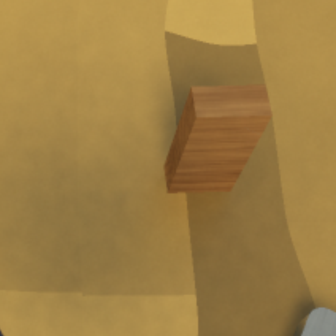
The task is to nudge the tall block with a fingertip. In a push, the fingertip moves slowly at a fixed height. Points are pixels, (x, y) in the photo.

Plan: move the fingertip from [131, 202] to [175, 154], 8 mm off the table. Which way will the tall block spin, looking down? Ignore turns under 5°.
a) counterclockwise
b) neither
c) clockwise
c
